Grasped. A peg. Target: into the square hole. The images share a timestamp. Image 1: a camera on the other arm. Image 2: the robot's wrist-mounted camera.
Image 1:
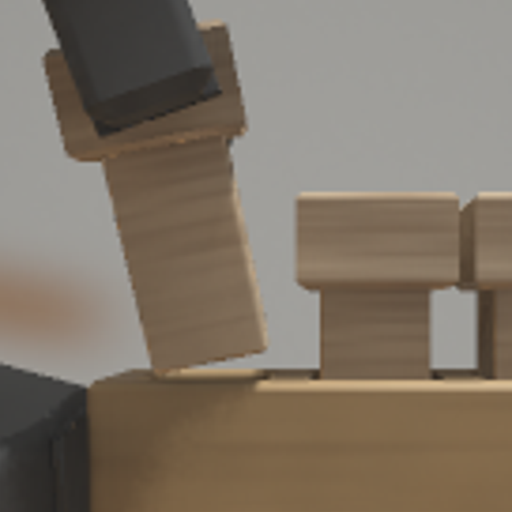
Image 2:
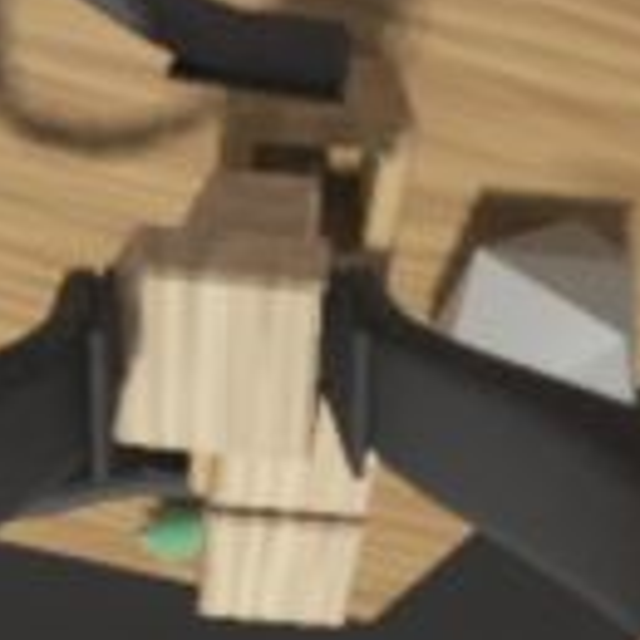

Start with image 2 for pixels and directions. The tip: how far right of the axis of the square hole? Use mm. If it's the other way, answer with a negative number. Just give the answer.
-7.3

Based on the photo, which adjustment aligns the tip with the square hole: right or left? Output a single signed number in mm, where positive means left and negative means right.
-7.3

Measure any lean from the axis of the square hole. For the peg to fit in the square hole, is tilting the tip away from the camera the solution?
No

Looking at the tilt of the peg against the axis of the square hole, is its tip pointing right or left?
Right

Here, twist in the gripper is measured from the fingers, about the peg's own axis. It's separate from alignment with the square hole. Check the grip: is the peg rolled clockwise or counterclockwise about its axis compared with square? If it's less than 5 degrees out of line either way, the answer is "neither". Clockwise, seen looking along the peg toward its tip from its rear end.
neither
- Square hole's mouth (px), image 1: (209, 374)
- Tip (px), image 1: (214, 351)
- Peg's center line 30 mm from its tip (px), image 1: (168, 149)
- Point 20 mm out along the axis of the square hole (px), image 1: (208, 247)
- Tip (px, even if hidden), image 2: (262, 224)
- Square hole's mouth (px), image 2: (309, 203)
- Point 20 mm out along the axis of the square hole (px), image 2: (318, 283)
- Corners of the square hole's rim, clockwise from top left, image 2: (252, 145), (382, 154), (362, 259), (241, 250)
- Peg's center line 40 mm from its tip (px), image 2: (217, 352)
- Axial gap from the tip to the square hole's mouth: 4.0 mm
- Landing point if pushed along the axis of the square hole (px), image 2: (261, 210)
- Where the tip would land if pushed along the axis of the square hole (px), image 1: (214, 378)

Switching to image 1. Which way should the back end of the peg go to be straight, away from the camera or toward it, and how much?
Away from the camera, 9 degrees.

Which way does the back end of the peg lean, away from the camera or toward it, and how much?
Toward the camera, 9 degrees.

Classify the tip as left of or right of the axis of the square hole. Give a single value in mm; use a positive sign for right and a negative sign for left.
0.7
